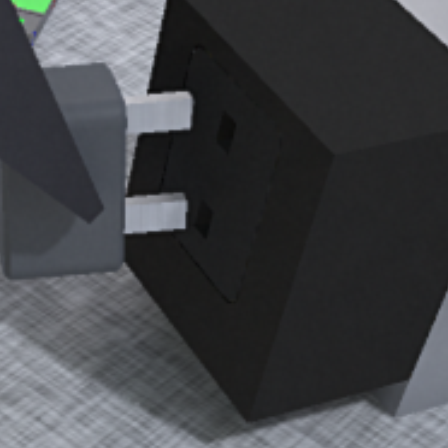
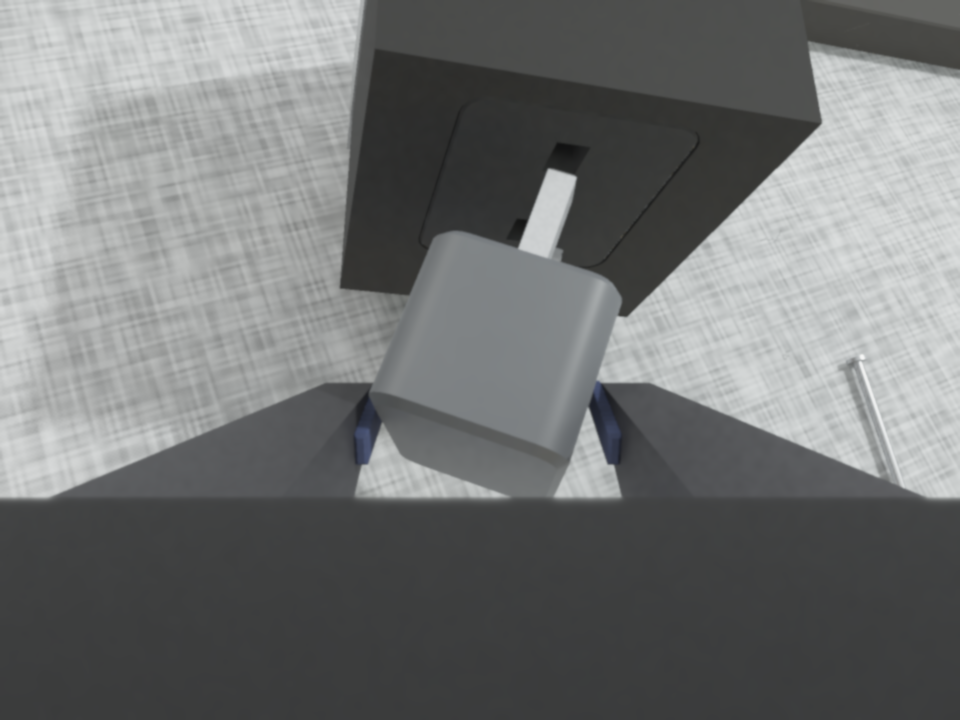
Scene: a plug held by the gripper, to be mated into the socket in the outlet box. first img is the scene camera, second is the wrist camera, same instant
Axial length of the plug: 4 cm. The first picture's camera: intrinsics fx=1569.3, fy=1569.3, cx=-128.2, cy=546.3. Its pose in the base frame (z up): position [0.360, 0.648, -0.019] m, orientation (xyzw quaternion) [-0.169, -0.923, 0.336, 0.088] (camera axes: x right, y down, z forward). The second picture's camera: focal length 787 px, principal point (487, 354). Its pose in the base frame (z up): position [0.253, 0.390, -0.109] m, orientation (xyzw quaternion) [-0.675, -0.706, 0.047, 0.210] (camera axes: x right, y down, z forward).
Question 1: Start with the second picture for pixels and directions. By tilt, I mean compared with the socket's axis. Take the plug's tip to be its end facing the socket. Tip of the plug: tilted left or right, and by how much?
Right by 20°
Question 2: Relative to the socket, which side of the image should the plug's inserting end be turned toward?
Left
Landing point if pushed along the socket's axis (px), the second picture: (554, 178)
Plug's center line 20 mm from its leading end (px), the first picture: (91, 169)
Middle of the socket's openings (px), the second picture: (544, 197)
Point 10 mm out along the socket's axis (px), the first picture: (172, 186)
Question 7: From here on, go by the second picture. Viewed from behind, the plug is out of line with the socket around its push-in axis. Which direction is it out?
Counterclockwise
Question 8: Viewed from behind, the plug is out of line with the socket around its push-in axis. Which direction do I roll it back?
Clockwise
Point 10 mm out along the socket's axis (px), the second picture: (545, 252)
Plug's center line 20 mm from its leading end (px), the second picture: (513, 335)
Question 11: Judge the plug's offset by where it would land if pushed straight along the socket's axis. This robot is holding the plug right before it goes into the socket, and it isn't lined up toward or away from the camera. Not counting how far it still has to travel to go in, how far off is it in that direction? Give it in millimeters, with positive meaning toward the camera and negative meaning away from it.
+5.4 mm
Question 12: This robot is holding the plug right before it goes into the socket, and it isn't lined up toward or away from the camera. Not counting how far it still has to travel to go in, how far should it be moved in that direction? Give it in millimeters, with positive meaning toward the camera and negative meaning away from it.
-5.4 mm
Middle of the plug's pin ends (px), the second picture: (555, 220)
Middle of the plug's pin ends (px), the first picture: (188, 161)
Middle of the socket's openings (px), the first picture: (214, 176)
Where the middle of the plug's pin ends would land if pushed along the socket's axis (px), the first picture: (220, 154)
